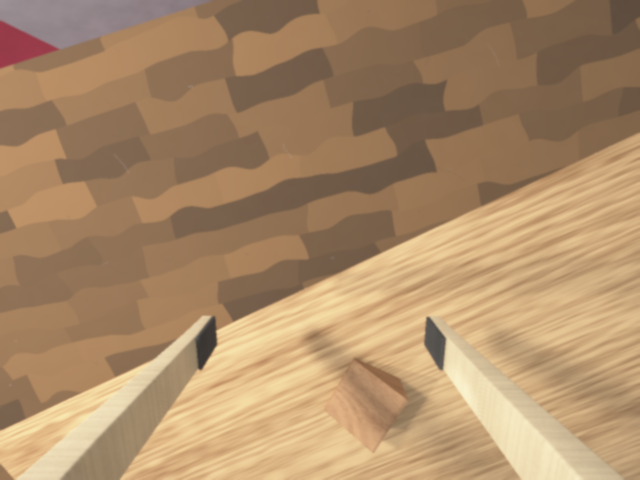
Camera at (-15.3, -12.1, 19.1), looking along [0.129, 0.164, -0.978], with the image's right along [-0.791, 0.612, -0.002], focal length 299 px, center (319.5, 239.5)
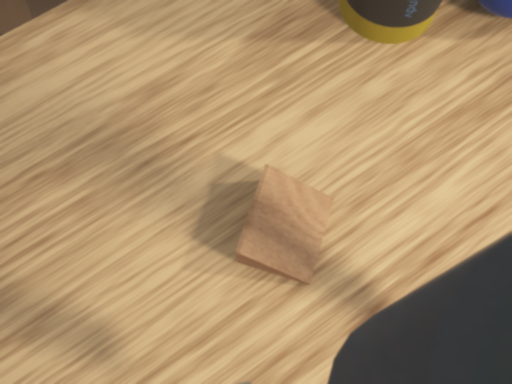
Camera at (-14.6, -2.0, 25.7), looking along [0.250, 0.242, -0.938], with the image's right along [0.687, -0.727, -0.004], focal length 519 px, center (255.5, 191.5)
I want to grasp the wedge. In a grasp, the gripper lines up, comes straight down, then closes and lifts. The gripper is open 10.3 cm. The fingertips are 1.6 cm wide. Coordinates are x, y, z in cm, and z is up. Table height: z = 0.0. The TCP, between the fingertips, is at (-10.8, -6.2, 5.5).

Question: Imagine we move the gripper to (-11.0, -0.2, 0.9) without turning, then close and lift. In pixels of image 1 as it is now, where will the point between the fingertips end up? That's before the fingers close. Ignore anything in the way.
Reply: (377, 357)

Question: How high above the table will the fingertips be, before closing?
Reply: 0.9 cm

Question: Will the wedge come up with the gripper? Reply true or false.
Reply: false

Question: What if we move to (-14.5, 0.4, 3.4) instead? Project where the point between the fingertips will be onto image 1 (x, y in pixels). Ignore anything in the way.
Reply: (439, 357)

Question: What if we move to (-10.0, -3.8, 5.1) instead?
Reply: (336, 367)

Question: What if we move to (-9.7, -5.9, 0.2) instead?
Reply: (310, 302)

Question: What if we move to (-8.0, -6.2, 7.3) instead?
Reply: (271, 385)
